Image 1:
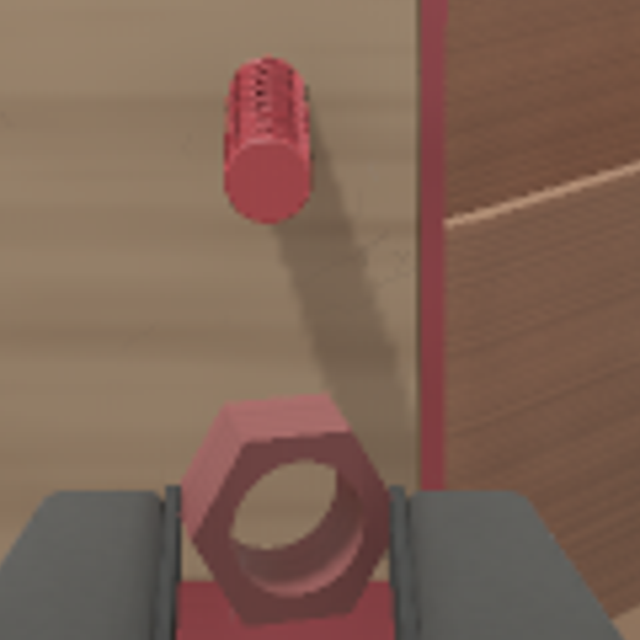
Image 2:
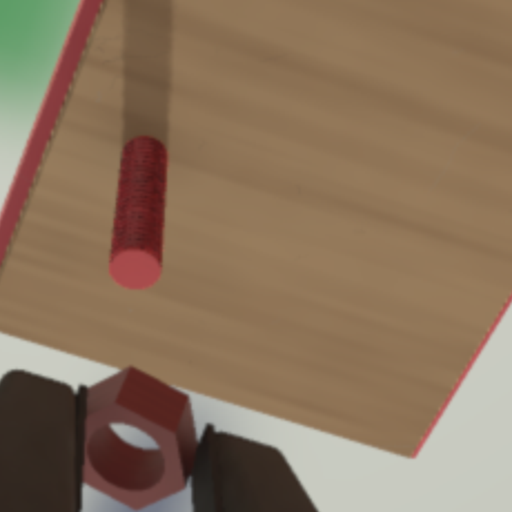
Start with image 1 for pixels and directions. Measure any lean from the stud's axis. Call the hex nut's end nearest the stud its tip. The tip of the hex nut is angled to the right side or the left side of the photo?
It is angled to the left side.
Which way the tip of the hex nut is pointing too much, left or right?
It points too much to the left.
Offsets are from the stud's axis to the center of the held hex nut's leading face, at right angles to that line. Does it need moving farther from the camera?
No.
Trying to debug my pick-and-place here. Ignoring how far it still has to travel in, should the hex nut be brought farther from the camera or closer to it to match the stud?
Closer
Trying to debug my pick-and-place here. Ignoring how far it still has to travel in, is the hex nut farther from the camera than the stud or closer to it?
Farther
